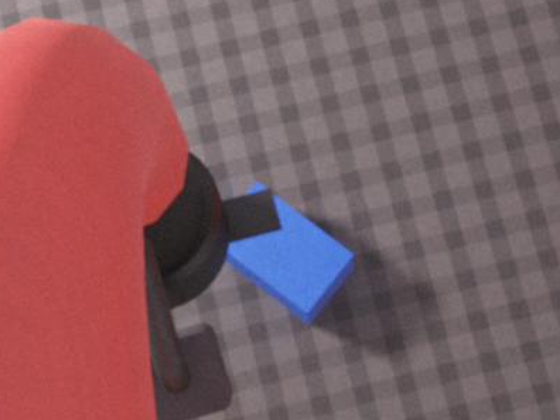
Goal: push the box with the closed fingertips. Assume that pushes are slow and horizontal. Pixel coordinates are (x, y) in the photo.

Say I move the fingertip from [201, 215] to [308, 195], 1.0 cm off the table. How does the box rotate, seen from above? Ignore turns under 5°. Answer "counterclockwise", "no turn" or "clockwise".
clockwise
